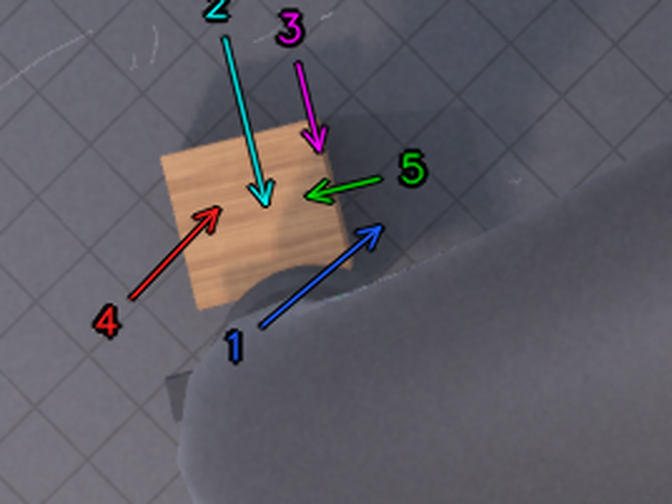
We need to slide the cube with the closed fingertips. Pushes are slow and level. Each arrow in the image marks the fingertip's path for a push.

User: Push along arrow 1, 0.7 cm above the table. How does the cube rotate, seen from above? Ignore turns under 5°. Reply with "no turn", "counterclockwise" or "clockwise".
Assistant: counterclockwise
